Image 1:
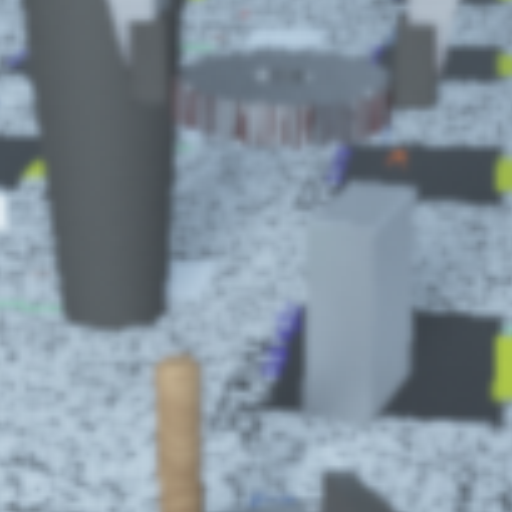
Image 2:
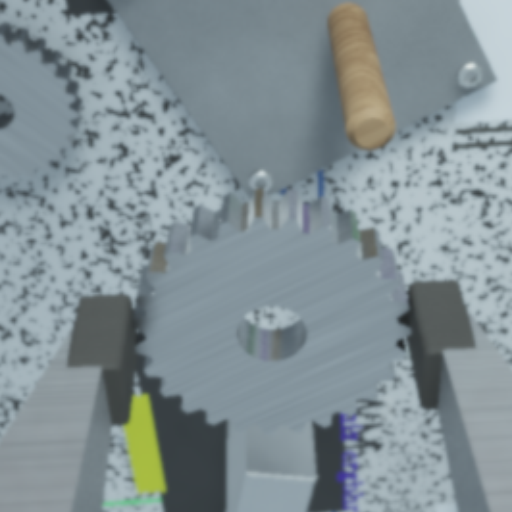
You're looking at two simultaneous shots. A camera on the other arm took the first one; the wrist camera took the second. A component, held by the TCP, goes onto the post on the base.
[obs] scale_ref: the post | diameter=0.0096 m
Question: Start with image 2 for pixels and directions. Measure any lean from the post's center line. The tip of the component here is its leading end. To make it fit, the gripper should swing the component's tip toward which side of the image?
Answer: Left
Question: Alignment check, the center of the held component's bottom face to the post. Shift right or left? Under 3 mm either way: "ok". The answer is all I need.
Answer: right
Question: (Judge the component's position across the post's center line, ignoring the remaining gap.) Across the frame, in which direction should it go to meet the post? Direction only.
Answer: right
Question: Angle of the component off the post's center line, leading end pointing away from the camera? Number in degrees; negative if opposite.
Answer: 2
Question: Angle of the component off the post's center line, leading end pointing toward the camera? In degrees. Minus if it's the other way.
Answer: -2
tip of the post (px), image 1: (178, 359)
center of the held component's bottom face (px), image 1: (281, 115)
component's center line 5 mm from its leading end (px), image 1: (283, 88)
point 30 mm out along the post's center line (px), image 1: (174, 213)
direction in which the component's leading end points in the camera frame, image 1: [0.01, 0.92, 0.40]
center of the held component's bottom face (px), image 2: (272, 302)
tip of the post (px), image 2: (371, 132)
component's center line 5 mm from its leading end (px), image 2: (272, 324)
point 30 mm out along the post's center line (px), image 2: (391, 221)
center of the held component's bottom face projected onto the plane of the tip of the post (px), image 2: (265, 138)
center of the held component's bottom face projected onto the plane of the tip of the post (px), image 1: (280, 366)
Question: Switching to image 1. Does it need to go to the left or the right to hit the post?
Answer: left
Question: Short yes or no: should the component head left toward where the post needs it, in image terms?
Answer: Yes
